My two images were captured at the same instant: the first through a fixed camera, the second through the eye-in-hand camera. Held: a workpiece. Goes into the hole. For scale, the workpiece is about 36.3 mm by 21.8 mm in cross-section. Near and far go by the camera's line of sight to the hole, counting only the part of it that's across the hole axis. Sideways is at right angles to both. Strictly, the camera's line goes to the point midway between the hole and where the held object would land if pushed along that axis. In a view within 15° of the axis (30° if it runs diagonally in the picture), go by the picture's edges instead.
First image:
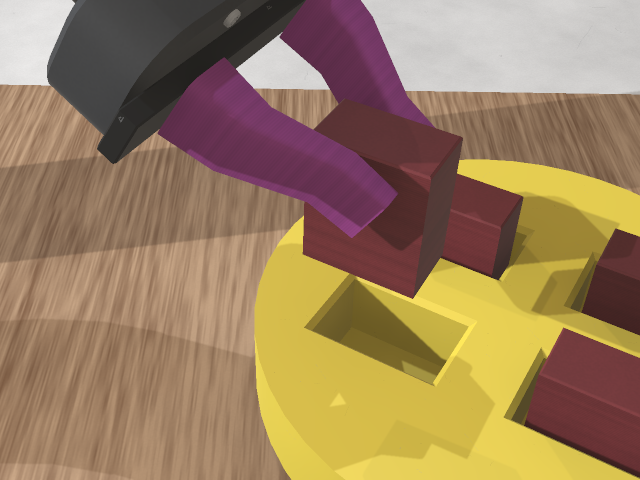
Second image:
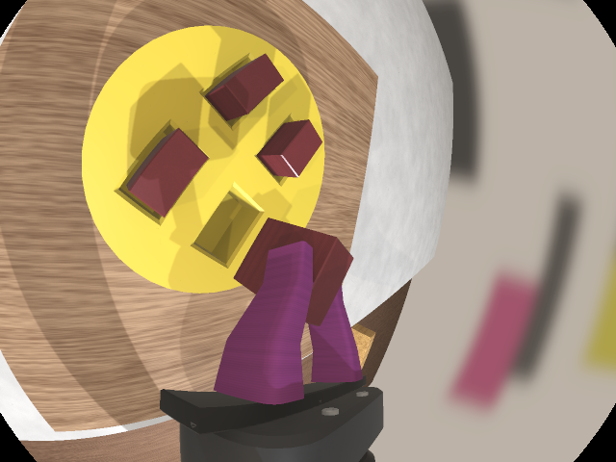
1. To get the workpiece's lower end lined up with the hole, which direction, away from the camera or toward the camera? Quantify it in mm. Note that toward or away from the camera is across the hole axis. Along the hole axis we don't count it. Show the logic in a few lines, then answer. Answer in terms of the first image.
The first image: leading end at (372, 256), hole at (391, 324)
The second image: leading end at (262, 255), hole at (230, 226)
Let g be the gap along the axis, d the offset away from the first image's camera, and s the offset to the right in the first image
s ≈ -7.9 mm
In the first image it looks 19.7 mm out along the axis: 0.7 g + 0.72 d + 0.01 s = 19.7
In the second image it looks 22.6 mm out along the axis: 0.52 g - 0.83 d - 0.2 s = 22.6
Solving: g = 33.0 mm, d = -4.6 mm
Answer: 4.6 mm away
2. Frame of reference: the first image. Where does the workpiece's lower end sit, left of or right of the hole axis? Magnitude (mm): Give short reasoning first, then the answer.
Leading end at (372, 256), hole at (391, 324)
Gap along the axis ≈ 33.1 mm
Pushed straight in, it lands at (366, 331)
Its miss has a component of 24.0 px left
Scale that way ≈ 3.05 px/mm
Offset = 24.0 / 3.05 = 7.9 mm
Answer: 7.9 mm left
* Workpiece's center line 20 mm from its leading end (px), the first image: (378, 205)
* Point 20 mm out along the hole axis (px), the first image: (396, 280)
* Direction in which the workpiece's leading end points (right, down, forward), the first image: [-0.04, 0.74, 0.67]
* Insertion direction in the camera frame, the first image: [-0.02, 0.76, 0.65]
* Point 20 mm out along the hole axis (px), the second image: (246, 234)
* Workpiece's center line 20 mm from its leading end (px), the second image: (288, 267)
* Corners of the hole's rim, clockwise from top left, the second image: (234, 185), (261, 211), (227, 265), (194, 244)
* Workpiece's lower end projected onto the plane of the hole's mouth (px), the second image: (233, 239)
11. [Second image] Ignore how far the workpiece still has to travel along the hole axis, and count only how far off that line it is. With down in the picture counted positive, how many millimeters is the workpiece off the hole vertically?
6.4 mm
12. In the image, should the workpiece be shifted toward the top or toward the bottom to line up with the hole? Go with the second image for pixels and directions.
Toward the top
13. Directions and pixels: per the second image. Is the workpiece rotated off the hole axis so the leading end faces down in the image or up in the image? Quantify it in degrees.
1° down
